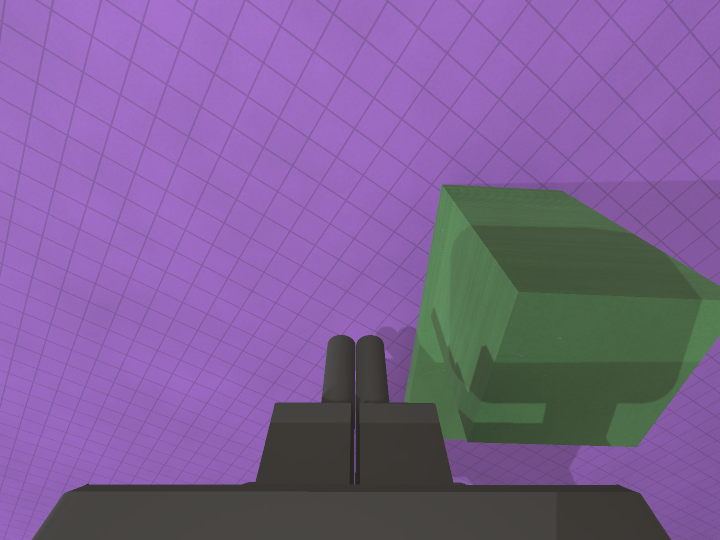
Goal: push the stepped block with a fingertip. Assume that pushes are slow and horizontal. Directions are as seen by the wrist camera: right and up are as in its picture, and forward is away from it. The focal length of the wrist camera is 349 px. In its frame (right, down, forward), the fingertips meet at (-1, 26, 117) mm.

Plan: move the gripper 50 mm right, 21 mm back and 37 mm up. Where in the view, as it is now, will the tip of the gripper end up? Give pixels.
(536, 230)

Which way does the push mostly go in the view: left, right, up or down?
right

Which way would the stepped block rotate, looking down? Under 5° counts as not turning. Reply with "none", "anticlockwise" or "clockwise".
clockwise
